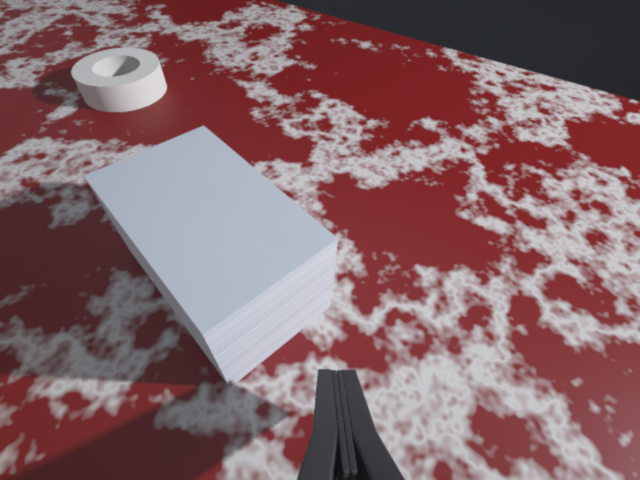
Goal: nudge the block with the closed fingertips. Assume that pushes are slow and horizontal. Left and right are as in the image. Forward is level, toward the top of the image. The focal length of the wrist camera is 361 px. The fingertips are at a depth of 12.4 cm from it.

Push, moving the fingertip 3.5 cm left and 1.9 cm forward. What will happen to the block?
It slides, and turns clockwise by about 10° (seen from above).

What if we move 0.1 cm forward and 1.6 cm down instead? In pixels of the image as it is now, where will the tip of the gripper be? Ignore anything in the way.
[333, 399]

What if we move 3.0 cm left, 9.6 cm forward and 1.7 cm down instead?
[274, 216]

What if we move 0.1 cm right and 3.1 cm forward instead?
[335, 308]

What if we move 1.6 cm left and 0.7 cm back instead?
[289, 412]

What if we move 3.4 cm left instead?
[235, 388]
